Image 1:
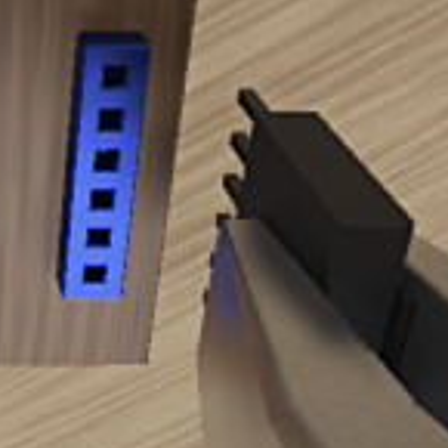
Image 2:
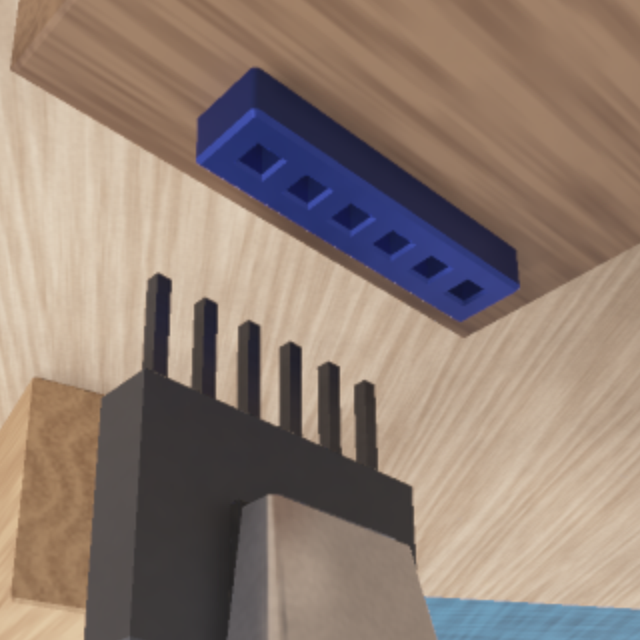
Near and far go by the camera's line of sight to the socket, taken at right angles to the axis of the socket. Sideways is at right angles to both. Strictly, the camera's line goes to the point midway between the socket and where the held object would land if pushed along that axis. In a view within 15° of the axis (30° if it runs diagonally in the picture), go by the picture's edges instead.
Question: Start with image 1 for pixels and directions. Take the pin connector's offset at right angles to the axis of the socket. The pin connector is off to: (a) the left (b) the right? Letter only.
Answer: b
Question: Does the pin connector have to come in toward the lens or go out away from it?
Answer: in
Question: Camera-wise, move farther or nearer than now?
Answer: Nearer
